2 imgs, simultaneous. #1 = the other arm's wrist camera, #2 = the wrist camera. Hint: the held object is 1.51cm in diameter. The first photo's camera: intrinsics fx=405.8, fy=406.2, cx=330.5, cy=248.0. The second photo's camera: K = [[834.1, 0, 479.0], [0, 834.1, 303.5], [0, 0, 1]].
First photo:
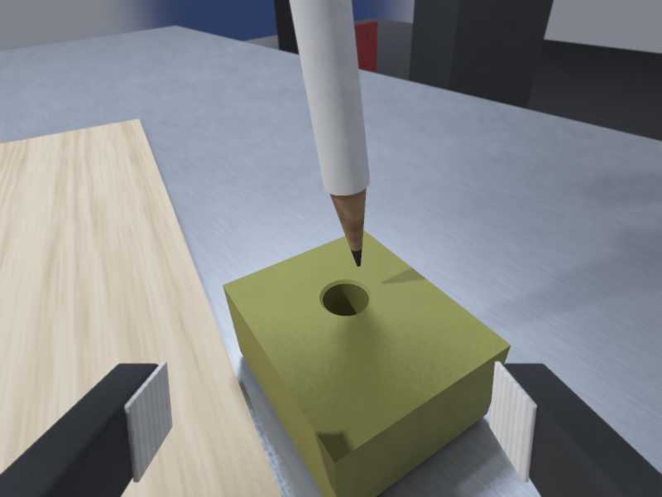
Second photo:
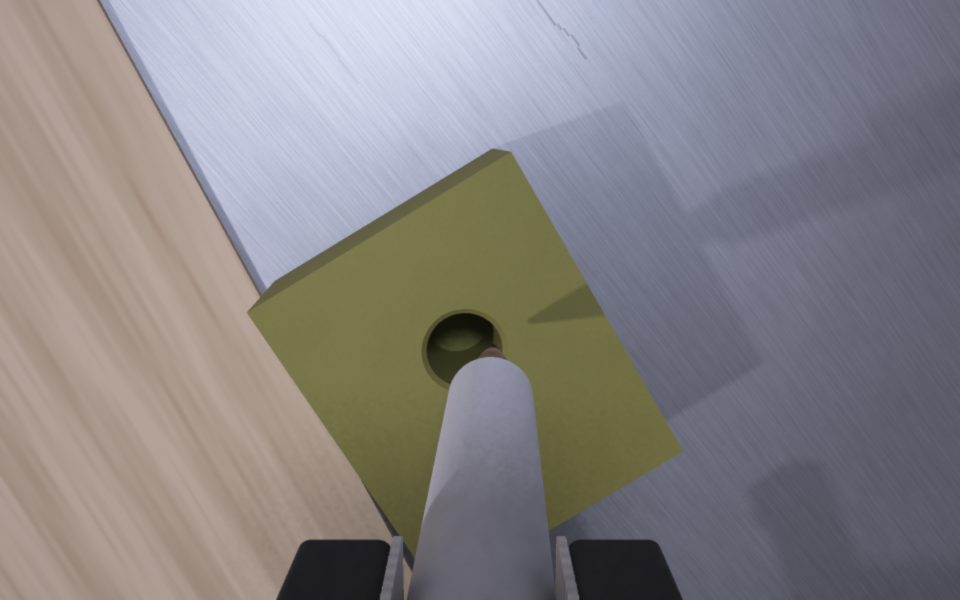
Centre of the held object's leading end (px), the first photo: [358, 265]
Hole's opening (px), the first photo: [345, 296]
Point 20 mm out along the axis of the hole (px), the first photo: [344, 256]
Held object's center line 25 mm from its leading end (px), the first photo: [350, 209]
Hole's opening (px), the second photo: [465, 351]
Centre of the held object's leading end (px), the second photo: [492, 346]
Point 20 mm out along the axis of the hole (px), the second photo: [471, 375]
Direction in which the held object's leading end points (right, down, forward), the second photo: [0.03, -0.21, 0.98]
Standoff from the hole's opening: 12.1 mm
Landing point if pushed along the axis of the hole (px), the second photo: [487, 333]
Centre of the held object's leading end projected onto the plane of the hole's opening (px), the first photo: [358, 289]
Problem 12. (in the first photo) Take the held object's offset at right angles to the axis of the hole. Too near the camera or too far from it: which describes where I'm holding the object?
Too far from it.
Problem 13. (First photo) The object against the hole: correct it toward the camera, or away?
toward the camera
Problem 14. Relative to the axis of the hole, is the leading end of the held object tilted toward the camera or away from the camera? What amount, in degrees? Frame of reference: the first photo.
1 degree away
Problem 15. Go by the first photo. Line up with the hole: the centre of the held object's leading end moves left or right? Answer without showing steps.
Left
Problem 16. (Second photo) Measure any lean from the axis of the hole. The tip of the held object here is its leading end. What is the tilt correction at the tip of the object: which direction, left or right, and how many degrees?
Left, 6°
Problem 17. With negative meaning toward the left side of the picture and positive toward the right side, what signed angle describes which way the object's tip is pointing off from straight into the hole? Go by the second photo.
+6°
